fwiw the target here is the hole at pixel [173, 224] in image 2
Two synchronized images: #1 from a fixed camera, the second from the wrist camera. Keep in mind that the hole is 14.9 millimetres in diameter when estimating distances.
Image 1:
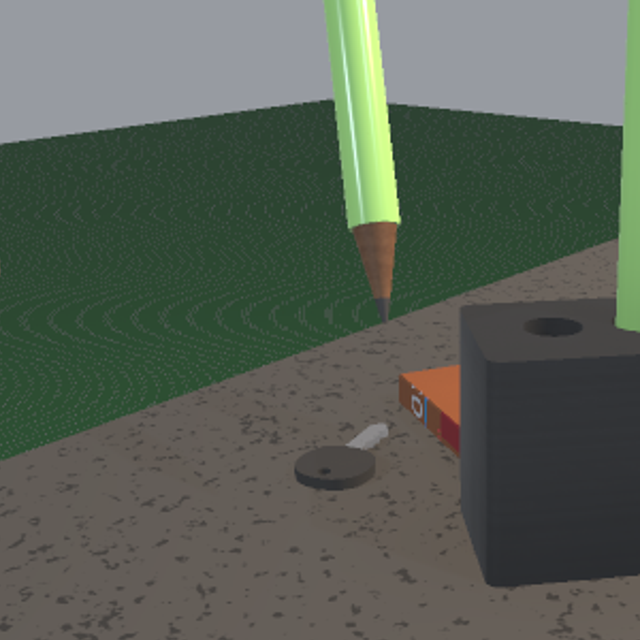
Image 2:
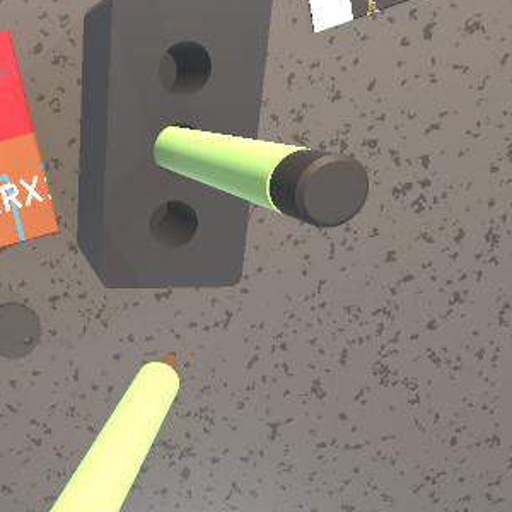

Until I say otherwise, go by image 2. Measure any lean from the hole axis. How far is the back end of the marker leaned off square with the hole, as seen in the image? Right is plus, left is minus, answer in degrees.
-26°
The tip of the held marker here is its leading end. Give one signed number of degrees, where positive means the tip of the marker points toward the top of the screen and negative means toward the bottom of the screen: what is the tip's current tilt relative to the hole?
3
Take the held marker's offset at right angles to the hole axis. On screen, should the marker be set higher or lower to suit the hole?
higher
